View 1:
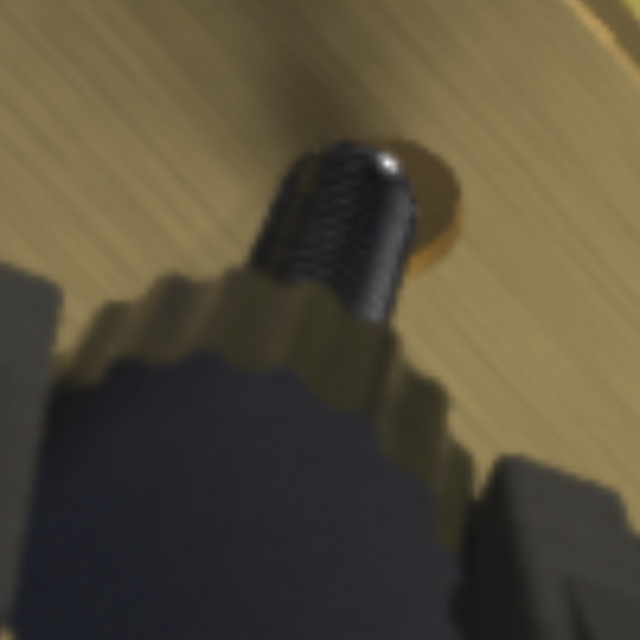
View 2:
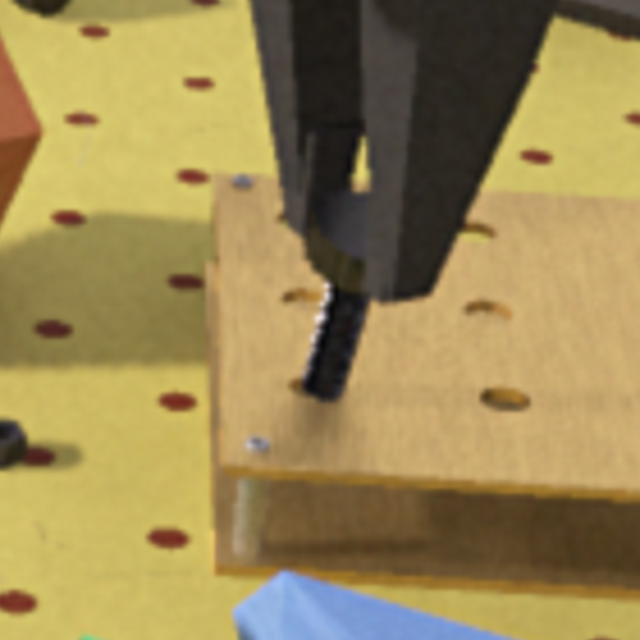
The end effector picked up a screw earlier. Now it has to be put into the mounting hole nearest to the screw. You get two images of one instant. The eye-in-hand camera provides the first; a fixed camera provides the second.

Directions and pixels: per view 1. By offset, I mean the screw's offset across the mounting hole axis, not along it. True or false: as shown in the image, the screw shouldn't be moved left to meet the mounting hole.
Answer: True
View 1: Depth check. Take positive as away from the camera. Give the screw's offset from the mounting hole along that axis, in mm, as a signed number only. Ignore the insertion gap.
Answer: -1
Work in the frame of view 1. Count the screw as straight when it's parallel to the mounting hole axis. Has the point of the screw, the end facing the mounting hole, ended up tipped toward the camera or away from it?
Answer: Away from it
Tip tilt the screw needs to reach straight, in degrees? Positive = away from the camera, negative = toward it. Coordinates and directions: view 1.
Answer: -5.2°
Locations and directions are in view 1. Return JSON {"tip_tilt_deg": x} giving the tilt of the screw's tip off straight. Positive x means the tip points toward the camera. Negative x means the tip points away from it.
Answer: {"tip_tilt_deg": -5.2}
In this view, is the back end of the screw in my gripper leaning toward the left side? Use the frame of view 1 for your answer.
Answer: Yes
